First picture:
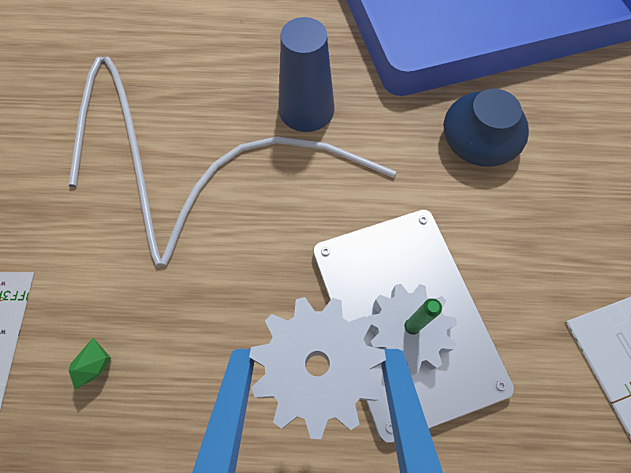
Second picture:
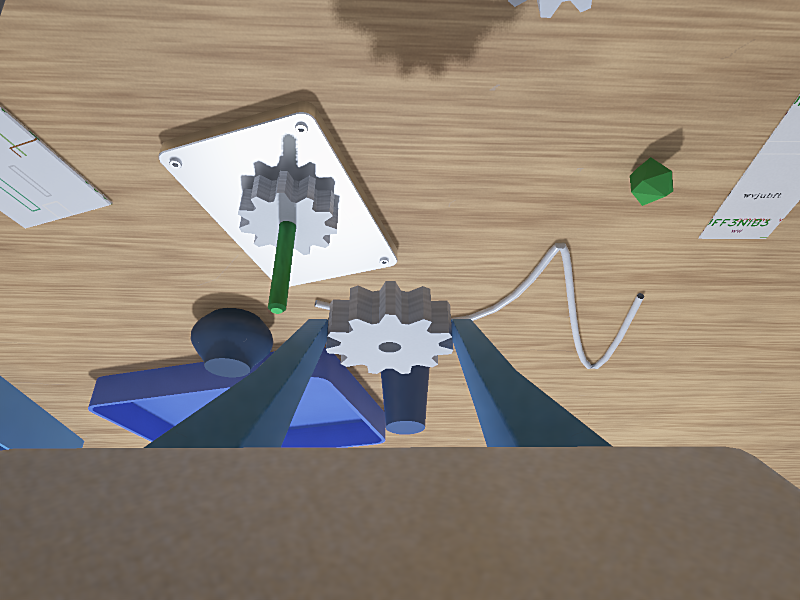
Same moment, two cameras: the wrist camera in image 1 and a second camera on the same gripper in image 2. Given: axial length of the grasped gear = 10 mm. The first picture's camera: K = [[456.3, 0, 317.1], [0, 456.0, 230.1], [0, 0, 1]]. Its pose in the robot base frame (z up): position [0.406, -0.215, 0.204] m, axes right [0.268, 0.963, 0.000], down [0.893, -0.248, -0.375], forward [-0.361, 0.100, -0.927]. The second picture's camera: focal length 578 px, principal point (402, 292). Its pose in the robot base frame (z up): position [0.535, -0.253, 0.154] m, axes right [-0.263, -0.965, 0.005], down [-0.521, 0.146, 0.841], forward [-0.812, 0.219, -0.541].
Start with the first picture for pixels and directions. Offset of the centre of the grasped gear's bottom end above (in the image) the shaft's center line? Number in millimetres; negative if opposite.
-20.8

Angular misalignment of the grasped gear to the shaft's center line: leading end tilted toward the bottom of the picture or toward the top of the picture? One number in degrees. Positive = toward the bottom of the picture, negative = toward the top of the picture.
0
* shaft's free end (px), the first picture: (433, 306)
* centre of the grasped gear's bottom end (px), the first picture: (317, 367)
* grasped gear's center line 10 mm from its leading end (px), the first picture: (317, 363)
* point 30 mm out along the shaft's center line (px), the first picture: (459, 282)
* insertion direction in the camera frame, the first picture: [0.00, 0.37, 0.93]
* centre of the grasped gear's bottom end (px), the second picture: (390, 315)
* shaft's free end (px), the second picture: (276, 310)
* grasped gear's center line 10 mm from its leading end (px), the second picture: (389, 345)
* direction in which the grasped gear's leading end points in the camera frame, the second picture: [0.00, -0.84, 0.54]
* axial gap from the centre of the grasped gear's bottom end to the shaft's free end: 14.1 mm
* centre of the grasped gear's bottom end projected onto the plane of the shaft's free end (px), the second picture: (390, 276)
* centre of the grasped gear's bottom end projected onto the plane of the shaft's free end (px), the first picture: (317, 371)

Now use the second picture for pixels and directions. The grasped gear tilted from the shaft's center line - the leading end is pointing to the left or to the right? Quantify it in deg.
0 degrees

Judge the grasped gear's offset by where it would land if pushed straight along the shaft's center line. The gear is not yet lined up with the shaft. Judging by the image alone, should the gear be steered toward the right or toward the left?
Toward the left

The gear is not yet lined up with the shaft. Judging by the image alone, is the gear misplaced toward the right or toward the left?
Toward the right
